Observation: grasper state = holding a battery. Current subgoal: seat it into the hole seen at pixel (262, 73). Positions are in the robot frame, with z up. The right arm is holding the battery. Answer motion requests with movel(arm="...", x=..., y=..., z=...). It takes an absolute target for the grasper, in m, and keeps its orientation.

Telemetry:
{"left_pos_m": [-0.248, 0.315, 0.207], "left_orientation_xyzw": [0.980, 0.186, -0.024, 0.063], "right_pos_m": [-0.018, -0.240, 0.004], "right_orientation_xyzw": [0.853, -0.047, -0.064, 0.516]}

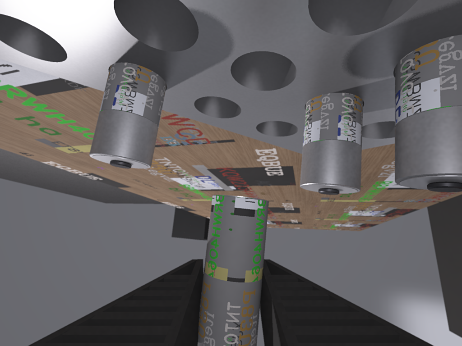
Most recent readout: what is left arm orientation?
[0.980, 0.186, -0.024, 0.063]
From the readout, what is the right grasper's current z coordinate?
0.004 m
